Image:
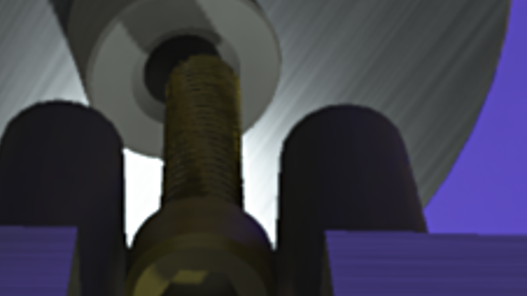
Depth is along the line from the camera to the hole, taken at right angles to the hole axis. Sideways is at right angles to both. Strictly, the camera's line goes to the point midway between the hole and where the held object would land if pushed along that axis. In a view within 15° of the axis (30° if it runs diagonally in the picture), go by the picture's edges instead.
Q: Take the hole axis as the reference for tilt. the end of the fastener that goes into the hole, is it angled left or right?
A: right
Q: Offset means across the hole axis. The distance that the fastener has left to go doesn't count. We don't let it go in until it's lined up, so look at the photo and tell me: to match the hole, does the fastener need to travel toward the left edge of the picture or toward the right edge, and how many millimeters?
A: Toward the left edge, 0.9 mm
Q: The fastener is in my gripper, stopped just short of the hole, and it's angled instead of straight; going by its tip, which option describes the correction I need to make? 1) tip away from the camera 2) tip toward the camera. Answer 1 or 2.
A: 2
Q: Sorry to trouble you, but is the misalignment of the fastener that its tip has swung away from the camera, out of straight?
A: Yes
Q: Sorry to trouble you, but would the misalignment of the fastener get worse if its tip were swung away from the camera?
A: Yes
